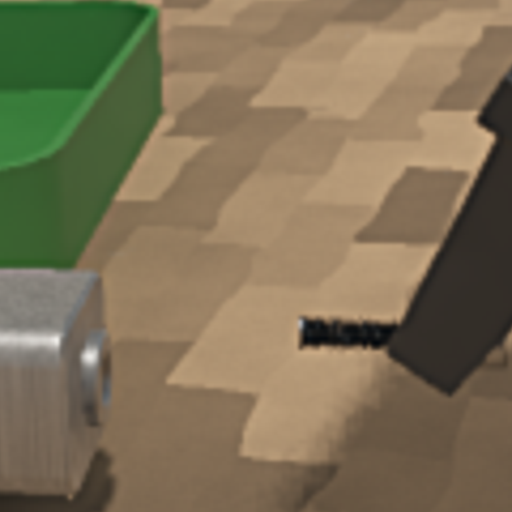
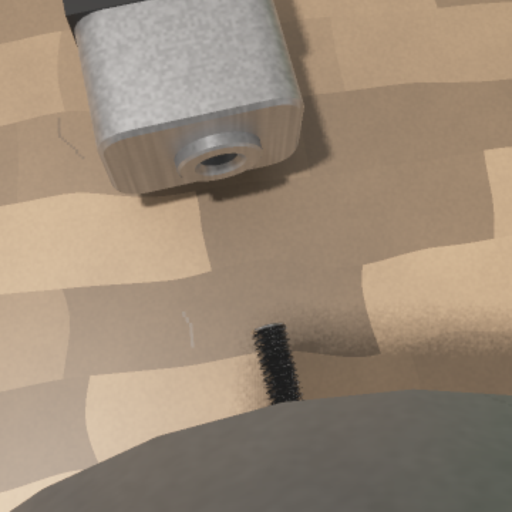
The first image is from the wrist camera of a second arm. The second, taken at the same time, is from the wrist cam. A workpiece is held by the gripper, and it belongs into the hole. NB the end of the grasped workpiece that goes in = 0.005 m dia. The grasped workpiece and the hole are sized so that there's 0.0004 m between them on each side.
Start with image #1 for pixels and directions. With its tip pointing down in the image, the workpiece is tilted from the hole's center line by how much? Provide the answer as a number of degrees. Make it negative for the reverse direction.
-1
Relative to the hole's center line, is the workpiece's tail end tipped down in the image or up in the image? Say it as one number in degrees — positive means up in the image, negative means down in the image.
-1
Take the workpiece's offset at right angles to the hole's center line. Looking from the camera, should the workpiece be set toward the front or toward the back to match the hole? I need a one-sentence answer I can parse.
It should be set toward the back.
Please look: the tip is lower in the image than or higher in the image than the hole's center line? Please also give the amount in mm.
7 mm higher
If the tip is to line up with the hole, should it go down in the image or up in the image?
Down
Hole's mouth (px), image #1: (106, 379)
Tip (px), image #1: (299, 332)
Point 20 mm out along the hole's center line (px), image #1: (249, 383)
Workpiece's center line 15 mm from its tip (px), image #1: (412, 336)
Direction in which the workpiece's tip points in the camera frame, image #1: [-0.97, -0.02, 0.25]
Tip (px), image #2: (268, 327)
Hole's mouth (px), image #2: (220, 164)
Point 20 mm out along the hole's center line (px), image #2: (251, 290)
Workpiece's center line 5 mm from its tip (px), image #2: (277, 364)
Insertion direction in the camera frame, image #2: [-0.23, -0.91, 0.34]
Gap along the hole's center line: 27 mm
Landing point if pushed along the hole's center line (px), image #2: (222, 144)
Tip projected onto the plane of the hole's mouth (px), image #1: (104, 327)
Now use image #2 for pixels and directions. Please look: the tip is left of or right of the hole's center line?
Right
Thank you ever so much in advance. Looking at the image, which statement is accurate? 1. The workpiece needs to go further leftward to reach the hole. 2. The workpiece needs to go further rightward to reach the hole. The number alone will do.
1
